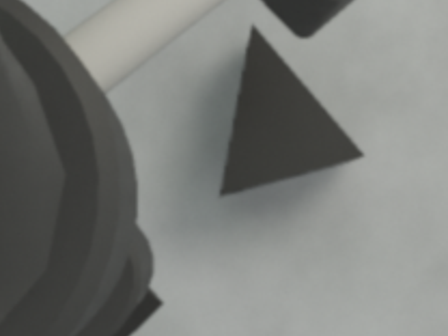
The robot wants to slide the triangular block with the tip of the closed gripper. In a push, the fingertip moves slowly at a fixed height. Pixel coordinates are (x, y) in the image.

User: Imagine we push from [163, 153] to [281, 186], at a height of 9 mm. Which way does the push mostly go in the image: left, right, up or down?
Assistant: right

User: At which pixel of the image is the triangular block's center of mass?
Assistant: [275, 129]

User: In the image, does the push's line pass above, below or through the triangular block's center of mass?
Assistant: Below it

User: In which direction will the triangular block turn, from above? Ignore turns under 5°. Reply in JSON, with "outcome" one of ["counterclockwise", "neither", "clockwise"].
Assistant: {"outcome": "counterclockwise"}
